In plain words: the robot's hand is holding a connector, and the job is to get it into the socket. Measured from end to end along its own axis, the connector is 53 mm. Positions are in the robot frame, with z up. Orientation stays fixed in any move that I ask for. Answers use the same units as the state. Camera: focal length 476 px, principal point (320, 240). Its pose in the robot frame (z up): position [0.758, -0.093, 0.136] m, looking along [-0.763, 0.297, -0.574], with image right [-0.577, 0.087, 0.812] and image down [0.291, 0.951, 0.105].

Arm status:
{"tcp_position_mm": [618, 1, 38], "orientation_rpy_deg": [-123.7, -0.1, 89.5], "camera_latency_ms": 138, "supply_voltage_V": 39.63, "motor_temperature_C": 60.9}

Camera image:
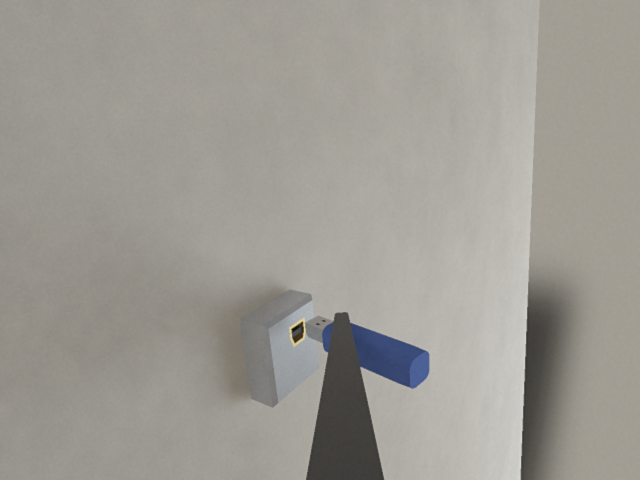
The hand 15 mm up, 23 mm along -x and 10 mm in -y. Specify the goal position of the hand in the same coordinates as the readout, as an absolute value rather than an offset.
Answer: [595, -9, 53]
